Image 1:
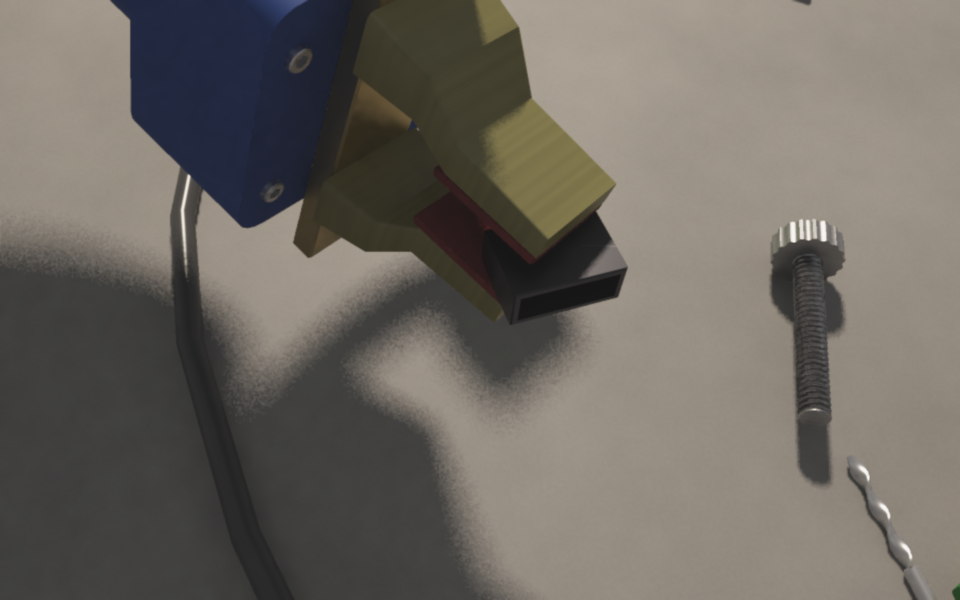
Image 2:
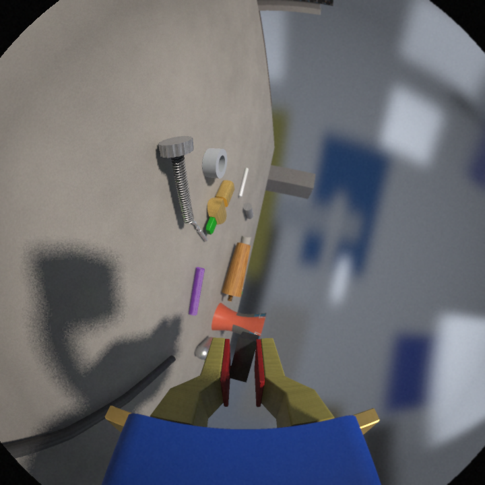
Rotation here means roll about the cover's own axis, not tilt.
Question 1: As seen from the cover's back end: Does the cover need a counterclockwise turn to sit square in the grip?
Yes
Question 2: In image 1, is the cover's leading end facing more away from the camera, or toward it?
Toward
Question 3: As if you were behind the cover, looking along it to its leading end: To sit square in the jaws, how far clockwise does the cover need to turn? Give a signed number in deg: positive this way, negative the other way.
-12.9
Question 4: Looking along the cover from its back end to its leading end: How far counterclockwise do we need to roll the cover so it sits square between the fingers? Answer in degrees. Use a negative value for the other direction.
12.9
